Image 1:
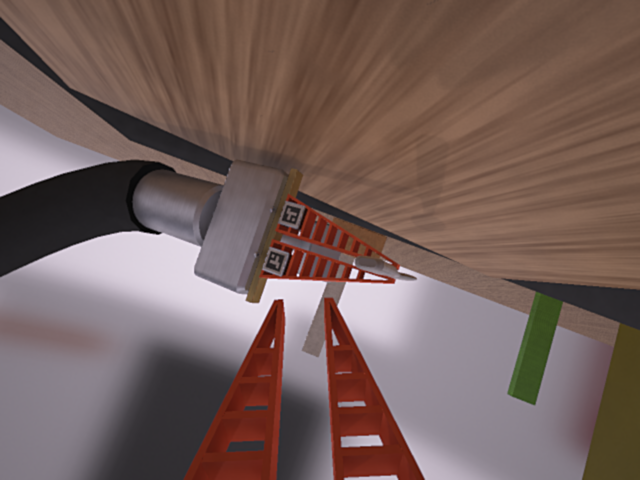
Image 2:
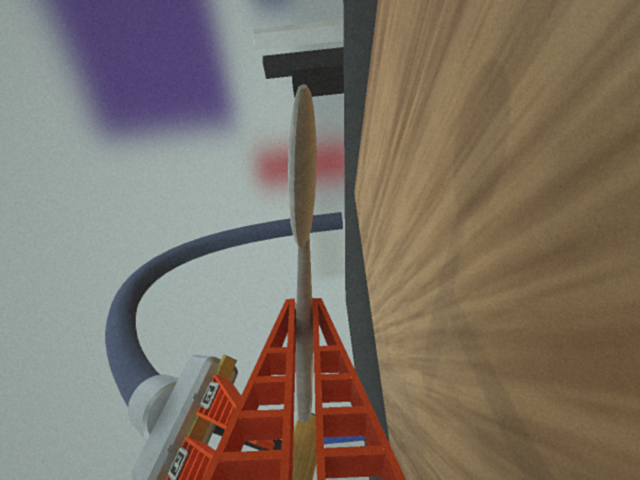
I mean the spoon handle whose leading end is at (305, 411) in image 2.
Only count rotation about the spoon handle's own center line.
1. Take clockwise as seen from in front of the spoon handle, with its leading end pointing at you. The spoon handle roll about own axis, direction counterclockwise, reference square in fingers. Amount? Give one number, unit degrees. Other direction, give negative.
8
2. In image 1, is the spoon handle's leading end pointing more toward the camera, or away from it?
Toward
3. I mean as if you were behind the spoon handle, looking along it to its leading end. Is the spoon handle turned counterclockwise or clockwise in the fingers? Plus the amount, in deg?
Clockwise, 8°
